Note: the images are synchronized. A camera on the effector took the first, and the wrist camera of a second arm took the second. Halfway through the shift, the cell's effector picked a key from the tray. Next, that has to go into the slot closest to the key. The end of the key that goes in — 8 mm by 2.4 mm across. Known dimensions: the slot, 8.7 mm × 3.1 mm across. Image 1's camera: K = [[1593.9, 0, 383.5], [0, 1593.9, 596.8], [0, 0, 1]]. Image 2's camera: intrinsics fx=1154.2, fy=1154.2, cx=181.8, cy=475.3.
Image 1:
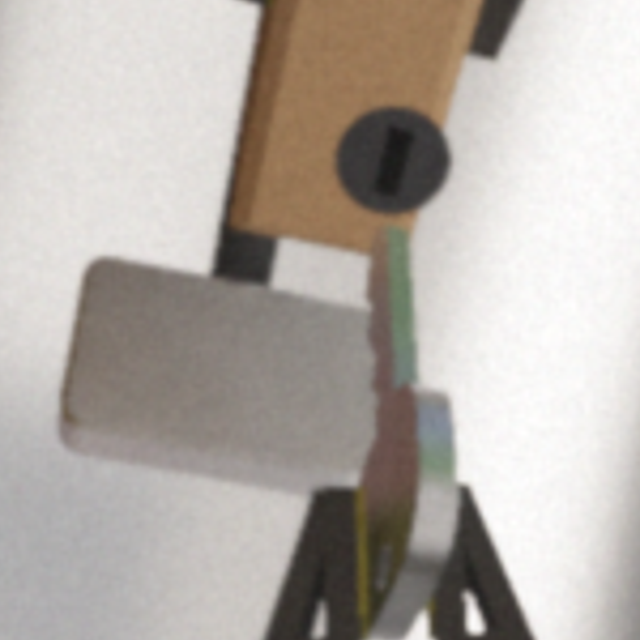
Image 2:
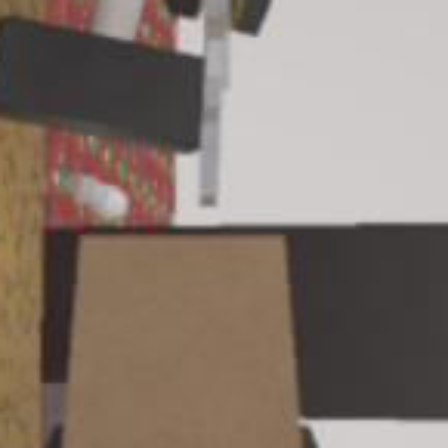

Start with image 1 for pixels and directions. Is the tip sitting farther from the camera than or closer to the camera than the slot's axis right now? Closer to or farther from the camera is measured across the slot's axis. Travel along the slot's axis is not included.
closer

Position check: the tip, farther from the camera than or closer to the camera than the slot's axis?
closer

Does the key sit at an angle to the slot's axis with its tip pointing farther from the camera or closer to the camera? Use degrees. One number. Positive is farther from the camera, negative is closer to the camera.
-10

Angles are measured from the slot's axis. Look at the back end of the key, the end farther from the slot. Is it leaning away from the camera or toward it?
Away

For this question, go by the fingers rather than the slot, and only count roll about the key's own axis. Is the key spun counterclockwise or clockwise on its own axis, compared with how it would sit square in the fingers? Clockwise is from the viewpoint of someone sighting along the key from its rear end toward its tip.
clockwise
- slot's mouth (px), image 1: (393,161)
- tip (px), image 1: (385,238)
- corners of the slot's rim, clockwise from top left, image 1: (389,125), (415,131), (396,197), (371,191)
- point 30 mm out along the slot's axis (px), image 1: (401,290)
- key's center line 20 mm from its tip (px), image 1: (392,369)
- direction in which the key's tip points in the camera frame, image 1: [-0.03, -0.78, 0.62]
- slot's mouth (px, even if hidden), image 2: (232,315)
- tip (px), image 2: (207,201)
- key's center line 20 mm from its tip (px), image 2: (213,97)
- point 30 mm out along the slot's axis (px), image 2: (226,163)
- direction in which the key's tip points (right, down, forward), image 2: [-0.05, 0.88, -0.48]
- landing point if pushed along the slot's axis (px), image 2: (210,336)
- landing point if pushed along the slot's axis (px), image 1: (379,129)

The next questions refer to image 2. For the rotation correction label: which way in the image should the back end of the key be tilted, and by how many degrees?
Left, 4°

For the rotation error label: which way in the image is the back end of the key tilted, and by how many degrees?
Right, 4°
